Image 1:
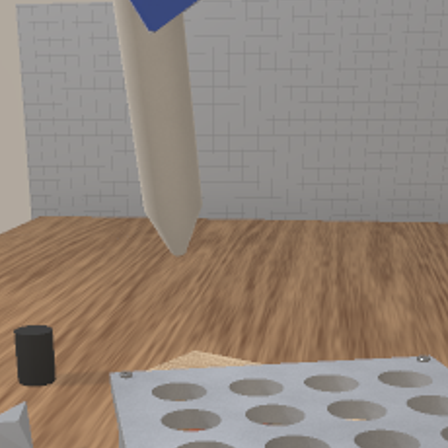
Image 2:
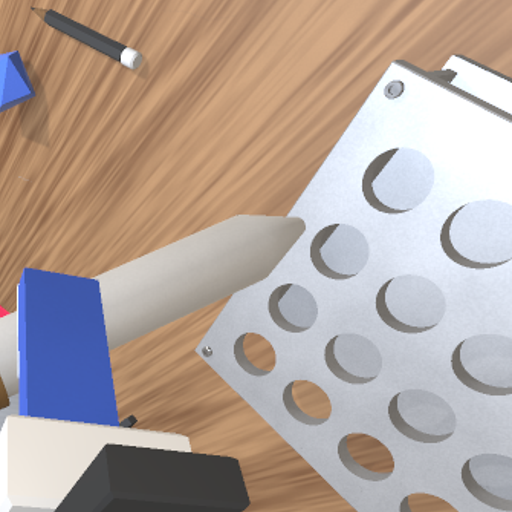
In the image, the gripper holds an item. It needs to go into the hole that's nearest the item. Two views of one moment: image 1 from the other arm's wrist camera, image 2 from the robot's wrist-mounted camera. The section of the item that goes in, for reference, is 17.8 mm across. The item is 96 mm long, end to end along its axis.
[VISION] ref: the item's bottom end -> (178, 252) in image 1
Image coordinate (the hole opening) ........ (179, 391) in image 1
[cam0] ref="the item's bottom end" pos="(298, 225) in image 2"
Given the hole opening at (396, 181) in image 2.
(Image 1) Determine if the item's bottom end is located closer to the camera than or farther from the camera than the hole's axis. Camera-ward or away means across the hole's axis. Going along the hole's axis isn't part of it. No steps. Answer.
closer

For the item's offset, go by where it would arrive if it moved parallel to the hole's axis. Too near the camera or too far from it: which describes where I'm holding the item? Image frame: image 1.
Too near the camera.
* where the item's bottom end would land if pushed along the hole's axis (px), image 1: (180, 396)
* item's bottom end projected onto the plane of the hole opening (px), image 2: (384, 194)
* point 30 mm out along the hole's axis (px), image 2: (346, 198)
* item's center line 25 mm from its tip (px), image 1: (169, 178)

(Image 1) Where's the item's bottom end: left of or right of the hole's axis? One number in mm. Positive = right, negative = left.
0.3
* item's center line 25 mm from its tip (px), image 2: (218, 261)

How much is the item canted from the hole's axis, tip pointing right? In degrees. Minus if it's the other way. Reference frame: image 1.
6

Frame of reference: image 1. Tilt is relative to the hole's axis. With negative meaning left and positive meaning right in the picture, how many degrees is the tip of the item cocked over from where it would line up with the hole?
6°
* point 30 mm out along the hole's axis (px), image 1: (178, 305)

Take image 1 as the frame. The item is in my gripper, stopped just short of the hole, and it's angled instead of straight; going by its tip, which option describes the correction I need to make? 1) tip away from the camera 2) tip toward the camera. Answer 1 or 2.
2

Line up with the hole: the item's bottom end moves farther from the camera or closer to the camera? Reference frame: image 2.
closer
